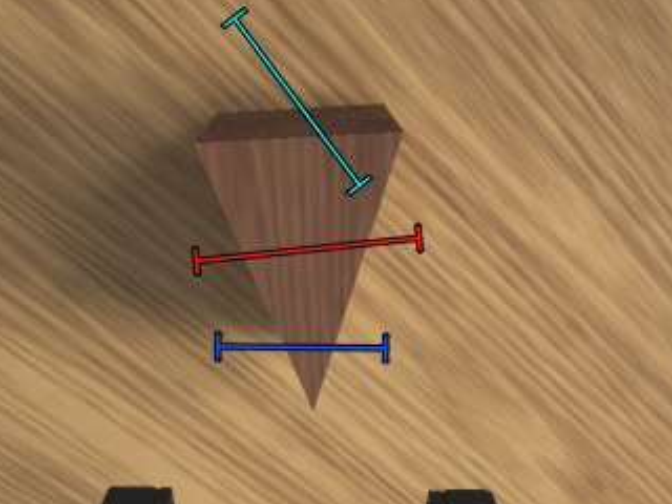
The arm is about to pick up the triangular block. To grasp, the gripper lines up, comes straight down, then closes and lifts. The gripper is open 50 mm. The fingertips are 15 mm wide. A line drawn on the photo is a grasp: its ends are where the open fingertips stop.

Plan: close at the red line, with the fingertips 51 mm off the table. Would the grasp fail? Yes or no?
Yes
